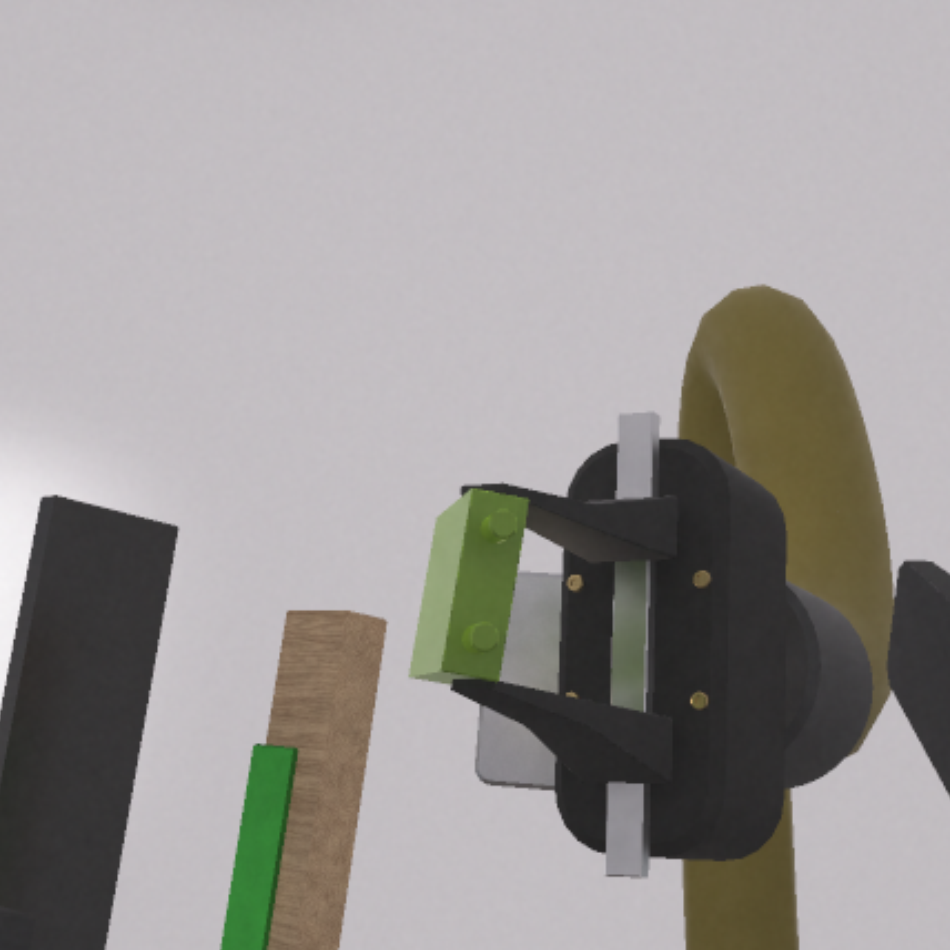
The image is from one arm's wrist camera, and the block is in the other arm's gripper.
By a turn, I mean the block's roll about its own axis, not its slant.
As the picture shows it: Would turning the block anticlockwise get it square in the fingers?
Yes
